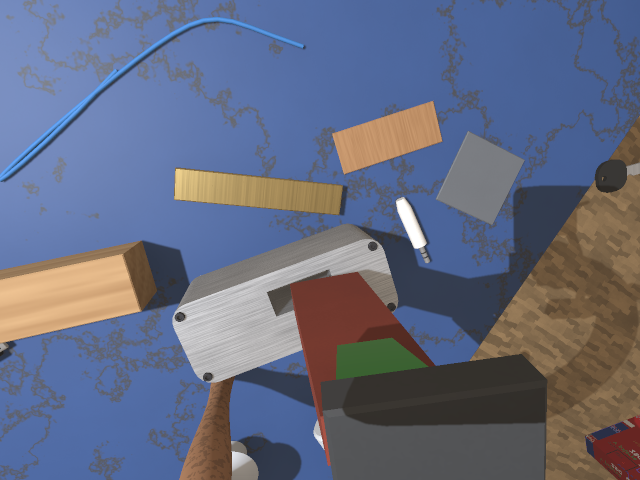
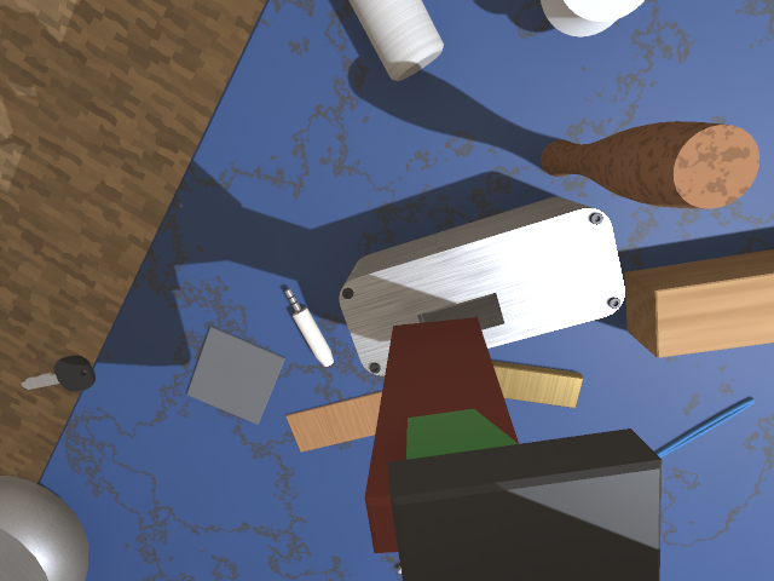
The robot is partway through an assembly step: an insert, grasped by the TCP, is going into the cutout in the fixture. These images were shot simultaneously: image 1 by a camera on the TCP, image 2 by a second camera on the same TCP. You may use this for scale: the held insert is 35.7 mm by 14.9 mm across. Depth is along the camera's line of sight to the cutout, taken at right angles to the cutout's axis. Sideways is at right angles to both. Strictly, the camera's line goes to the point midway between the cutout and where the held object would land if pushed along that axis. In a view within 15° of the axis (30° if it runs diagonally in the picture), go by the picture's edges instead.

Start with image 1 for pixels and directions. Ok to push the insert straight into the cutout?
No. Roll the insert 11 degrees counterclockwise, as seen from its back end. Shift the insert 11.8 mm left. Then slide it straight in.

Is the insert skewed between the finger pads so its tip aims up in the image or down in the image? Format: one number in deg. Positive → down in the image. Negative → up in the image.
+1

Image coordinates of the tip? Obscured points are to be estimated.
[325, 290]

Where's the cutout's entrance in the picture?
[302, 292]

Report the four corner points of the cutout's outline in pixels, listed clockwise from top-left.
[266, 292], [329, 269], [337, 293], [276, 316]

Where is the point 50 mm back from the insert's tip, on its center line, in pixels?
[345, 332]

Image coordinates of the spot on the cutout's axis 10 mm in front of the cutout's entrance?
[304, 299]

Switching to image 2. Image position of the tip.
[436, 336]

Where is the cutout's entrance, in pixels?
[460, 319]

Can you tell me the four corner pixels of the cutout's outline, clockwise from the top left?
[417, 315], [496, 292], [504, 323], [427, 345]

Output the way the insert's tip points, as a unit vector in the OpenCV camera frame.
[0.07, -0.28, 0.96]

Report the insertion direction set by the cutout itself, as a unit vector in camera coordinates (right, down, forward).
[0.07, -0.28, 0.96]

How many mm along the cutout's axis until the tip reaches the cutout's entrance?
10.2 mm

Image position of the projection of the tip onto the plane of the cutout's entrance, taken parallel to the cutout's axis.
[435, 328]

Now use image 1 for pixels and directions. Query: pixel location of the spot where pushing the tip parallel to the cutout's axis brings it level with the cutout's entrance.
[322, 284]
